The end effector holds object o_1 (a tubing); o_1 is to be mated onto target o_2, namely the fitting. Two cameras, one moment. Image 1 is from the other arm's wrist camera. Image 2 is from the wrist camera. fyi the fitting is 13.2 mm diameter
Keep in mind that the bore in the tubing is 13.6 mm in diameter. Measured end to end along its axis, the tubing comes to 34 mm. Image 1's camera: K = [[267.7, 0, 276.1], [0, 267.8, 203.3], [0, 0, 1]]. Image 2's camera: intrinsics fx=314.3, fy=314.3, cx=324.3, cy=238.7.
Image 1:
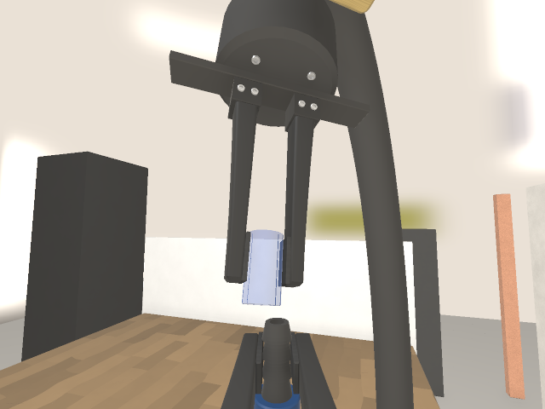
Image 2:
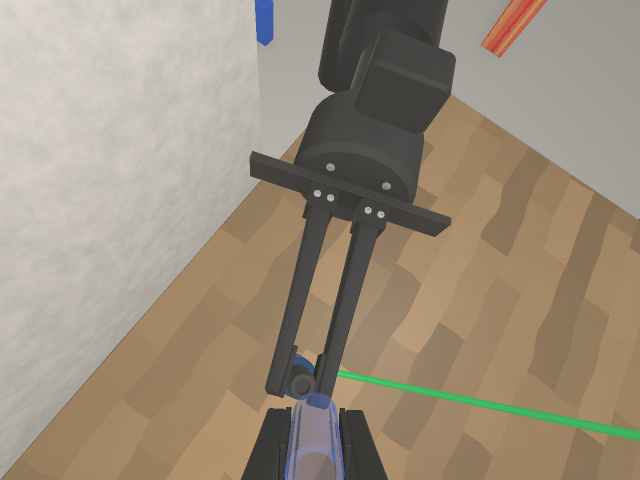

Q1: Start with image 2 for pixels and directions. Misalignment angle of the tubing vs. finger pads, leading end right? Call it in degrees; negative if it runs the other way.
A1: 0
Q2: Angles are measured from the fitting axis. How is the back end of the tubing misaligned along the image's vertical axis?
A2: Tilted down
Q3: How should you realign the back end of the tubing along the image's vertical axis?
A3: Tilt it up
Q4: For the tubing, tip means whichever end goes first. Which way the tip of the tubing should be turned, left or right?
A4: It should be turned to the left.
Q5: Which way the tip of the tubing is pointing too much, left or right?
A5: It points too much to the right.
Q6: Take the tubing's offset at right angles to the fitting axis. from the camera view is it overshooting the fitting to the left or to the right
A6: to the right
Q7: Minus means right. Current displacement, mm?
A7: -5 mm
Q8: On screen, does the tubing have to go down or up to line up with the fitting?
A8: Up
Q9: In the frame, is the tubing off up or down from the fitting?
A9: down
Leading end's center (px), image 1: (261, 304)
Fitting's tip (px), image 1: (277, 321)
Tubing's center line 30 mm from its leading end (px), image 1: (265, 242)
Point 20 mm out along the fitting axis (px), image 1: (277, 274)
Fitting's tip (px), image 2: (302, 386)
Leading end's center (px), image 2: (315, 414)
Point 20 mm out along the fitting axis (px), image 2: (307, 395)
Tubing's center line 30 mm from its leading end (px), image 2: (314, 465)
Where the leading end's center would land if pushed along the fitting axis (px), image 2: (313, 411)
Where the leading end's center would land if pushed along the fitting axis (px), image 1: (261, 315)
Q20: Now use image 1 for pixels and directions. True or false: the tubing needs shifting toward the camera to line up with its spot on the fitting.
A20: True
